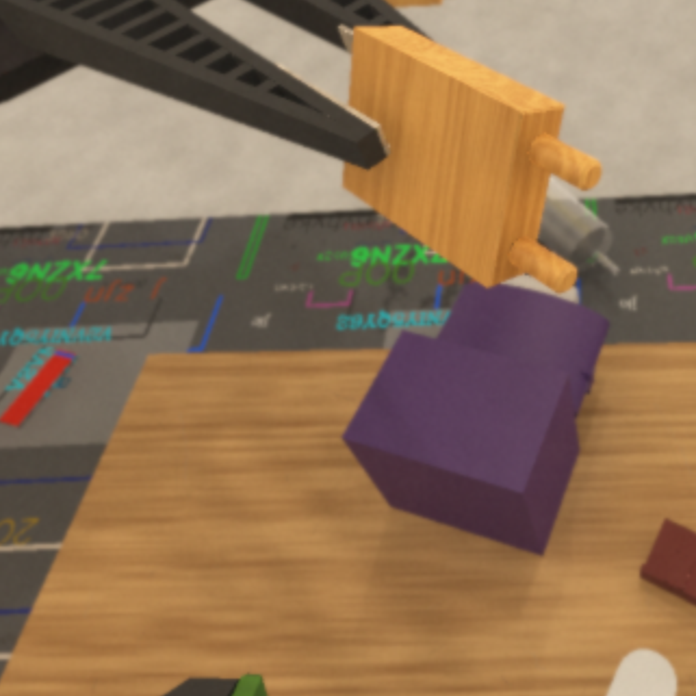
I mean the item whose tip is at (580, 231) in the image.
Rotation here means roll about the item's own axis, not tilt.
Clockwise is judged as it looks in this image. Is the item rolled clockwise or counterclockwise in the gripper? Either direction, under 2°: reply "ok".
clockwise
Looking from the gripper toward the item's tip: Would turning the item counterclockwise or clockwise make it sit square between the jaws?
clockwise
